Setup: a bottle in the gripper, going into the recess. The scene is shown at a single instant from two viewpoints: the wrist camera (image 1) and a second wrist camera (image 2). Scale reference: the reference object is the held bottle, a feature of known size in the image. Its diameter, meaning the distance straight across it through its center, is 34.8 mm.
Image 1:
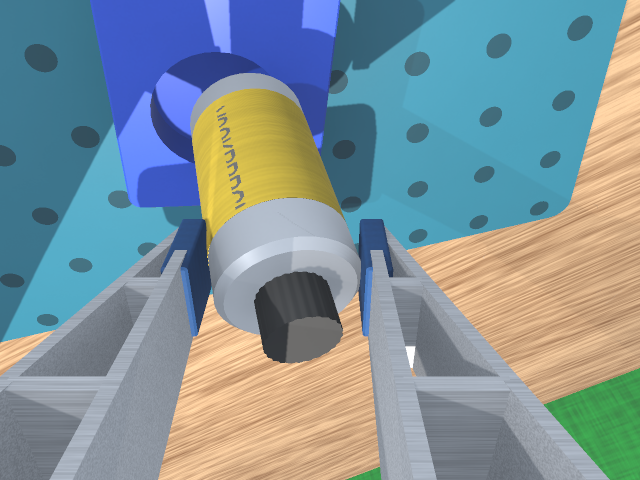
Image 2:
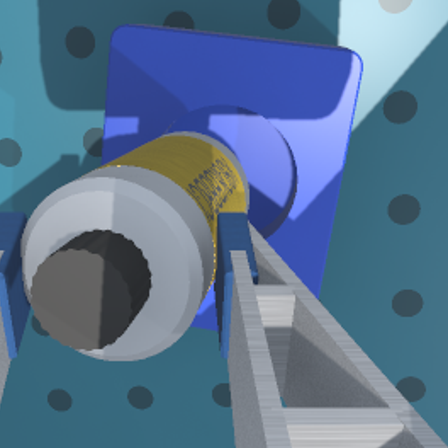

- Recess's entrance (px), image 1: [219, 114]
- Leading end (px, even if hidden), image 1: [246, 120]
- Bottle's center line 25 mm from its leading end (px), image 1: [259, 171]
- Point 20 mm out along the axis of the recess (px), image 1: [221, 151]
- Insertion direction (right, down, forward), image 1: [-0.17, -0.70, 0.69]
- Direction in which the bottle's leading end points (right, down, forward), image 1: [-0.24, -0.72, 0.66]
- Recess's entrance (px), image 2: [221, 180]
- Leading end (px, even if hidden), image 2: [187, 194]
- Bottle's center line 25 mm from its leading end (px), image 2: [165, 215]
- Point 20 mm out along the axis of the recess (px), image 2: [213, 198]
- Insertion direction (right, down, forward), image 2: [0.17, -0.31, 0.94]
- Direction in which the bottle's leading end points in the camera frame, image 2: [0.24, -0.27, 0.93]
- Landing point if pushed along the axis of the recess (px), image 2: [191, 187]
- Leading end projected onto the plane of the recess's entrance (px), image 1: [244, 106]
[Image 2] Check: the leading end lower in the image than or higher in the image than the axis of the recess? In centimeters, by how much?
0.22 cm lower
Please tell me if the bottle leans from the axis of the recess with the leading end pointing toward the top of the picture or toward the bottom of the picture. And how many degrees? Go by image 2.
1.8 degrees down
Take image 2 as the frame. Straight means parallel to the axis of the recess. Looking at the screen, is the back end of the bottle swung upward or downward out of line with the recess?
upward
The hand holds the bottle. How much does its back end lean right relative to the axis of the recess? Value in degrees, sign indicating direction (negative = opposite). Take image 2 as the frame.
-3.8
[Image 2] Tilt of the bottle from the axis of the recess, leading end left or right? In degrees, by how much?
3.8 degrees right
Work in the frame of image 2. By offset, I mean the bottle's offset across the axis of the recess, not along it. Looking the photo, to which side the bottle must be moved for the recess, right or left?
Right
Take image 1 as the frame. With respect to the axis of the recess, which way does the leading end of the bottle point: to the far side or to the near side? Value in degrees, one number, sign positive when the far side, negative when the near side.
-1.7
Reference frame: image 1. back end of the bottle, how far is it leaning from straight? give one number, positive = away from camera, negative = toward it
+1.7°
